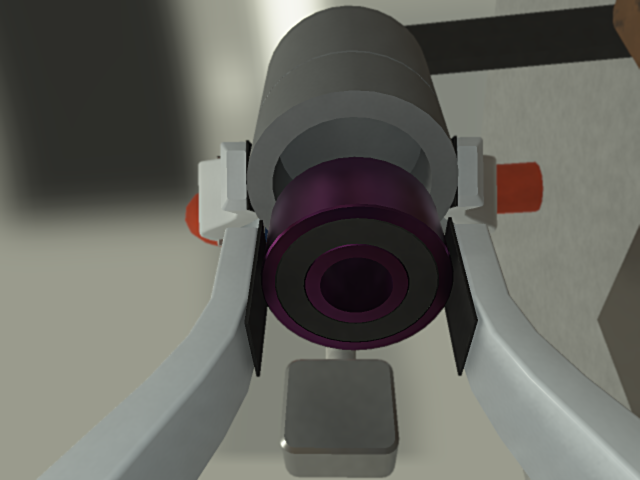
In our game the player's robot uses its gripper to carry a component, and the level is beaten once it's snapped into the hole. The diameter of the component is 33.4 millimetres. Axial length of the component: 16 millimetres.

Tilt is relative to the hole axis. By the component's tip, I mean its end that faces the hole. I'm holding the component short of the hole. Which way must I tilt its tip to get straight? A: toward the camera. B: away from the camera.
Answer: A
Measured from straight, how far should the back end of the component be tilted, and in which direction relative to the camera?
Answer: 6.6°, away from the camera
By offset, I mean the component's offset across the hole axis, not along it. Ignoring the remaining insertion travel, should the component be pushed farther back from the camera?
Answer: No.
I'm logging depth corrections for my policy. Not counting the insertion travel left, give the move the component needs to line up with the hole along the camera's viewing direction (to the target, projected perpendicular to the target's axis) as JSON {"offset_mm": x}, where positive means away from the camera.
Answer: {"offset_mm": -2.2}
